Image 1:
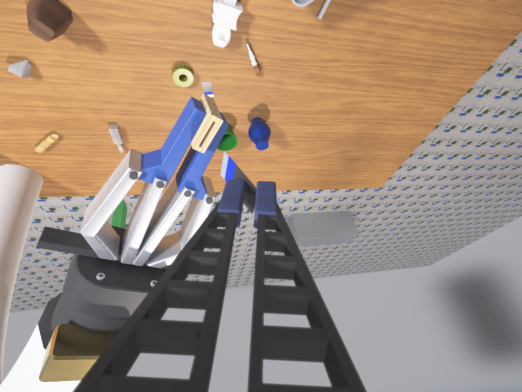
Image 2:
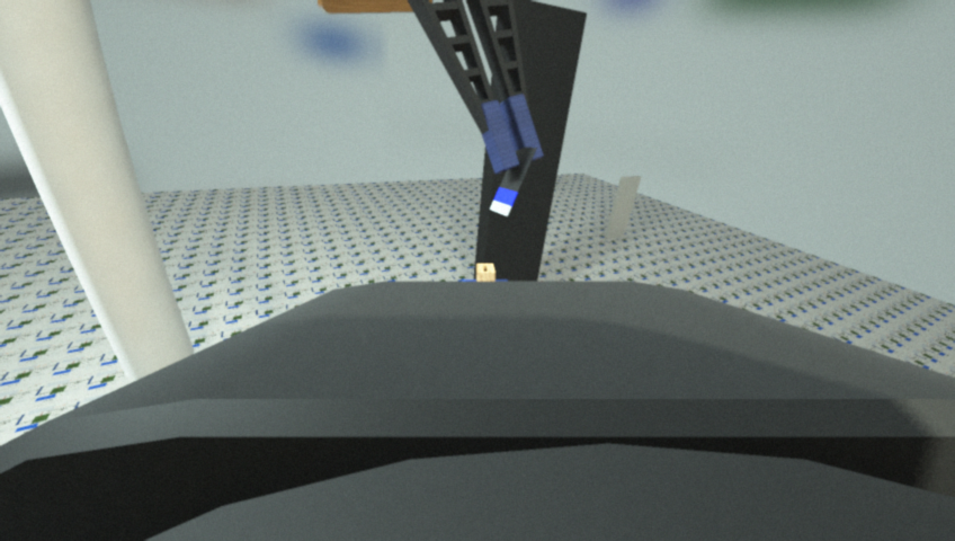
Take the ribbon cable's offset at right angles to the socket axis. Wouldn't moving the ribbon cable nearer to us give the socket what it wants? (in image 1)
Yes

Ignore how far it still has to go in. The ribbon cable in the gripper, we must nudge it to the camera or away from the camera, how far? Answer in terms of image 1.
To the camera, 4.6 mm.

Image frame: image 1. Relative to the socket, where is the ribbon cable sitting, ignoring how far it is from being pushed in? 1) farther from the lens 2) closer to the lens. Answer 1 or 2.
1

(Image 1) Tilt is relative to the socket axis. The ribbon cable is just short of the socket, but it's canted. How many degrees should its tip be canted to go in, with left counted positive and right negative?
-17°

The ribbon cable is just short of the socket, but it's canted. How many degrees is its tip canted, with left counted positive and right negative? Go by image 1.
+17°

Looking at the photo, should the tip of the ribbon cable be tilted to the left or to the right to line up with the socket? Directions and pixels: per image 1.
To the right.

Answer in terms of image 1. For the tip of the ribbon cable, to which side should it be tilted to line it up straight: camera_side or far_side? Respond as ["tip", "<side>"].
["tip", "far_side"]

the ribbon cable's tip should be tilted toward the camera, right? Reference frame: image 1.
no

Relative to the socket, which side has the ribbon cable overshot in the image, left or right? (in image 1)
Right

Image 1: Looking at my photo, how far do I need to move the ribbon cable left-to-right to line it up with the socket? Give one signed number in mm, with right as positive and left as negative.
-2.9 mm

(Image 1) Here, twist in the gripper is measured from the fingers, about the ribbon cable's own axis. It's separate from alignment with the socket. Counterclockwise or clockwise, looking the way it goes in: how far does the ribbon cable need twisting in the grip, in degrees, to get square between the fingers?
counterclockwise, 13 degrees

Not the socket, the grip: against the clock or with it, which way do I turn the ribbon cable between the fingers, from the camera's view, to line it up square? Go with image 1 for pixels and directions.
against

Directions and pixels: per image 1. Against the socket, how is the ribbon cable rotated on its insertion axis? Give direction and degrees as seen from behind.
Anticlockwise 27°

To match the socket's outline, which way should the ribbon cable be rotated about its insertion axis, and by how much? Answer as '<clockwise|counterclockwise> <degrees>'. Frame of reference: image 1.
clockwise 27
